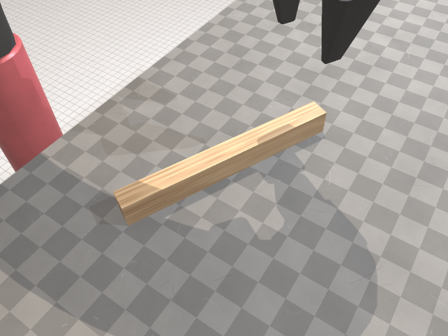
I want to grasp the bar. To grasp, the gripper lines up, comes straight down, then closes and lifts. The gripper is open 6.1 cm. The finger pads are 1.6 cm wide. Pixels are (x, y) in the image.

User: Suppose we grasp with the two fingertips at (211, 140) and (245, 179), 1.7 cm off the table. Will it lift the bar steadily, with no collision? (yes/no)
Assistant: yes
